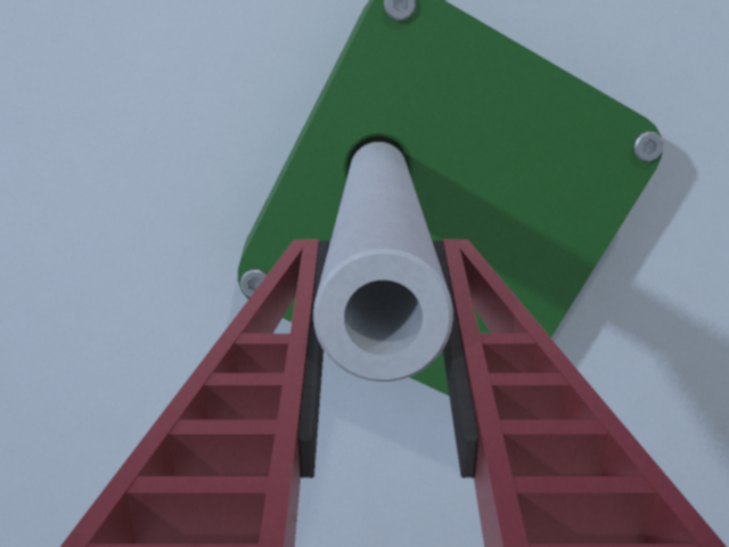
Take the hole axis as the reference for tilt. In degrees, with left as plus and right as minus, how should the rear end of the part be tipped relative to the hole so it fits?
-5.1°

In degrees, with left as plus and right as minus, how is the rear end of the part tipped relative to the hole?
+5.1°

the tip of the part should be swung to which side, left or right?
left

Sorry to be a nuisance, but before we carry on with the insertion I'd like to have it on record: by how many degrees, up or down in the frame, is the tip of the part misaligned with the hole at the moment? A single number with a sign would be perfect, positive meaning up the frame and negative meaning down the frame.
-2.9°
